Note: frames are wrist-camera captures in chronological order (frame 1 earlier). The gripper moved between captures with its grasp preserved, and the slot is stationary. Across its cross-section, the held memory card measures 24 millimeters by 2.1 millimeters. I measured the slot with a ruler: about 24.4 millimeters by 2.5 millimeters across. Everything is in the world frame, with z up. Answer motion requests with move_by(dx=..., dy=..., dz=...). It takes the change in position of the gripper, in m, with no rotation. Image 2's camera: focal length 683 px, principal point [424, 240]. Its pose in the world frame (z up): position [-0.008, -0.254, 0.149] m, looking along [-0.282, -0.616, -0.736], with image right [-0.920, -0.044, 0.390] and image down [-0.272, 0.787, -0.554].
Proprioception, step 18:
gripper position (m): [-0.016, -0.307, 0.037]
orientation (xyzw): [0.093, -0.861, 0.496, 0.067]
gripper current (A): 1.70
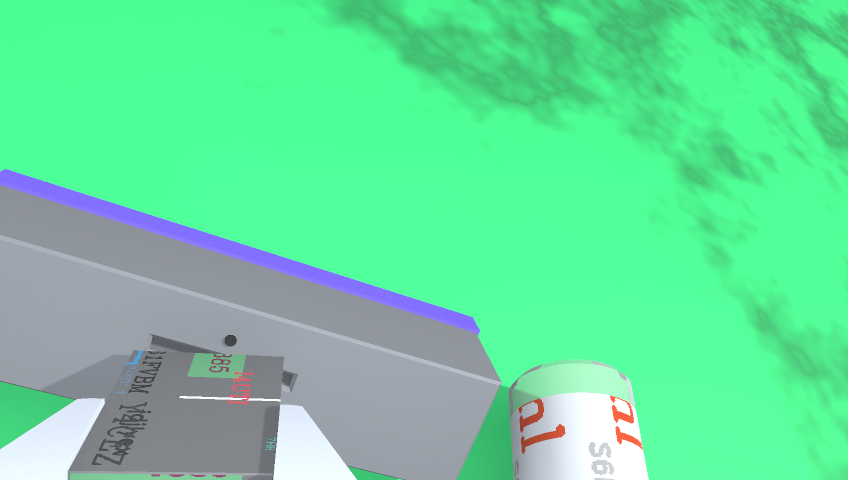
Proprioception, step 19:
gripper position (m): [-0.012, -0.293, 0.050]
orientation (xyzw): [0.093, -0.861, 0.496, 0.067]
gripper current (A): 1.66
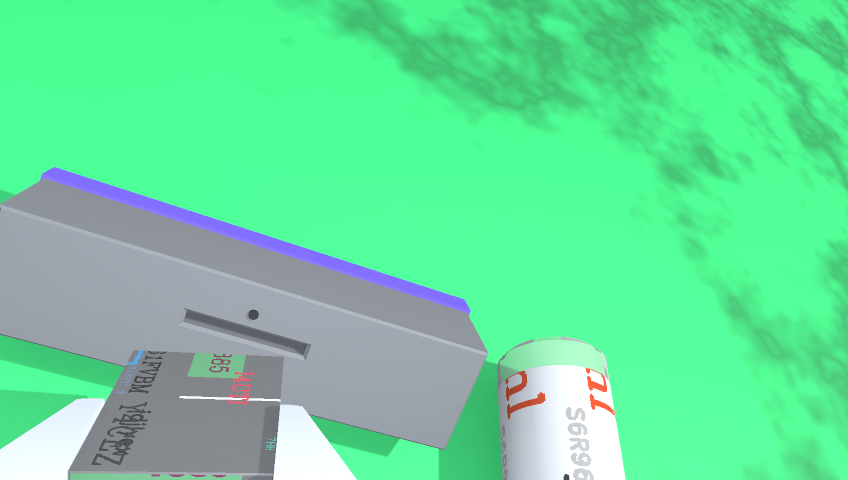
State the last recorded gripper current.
1.66 A
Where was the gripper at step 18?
[-0.016, -0.307, 0.037]
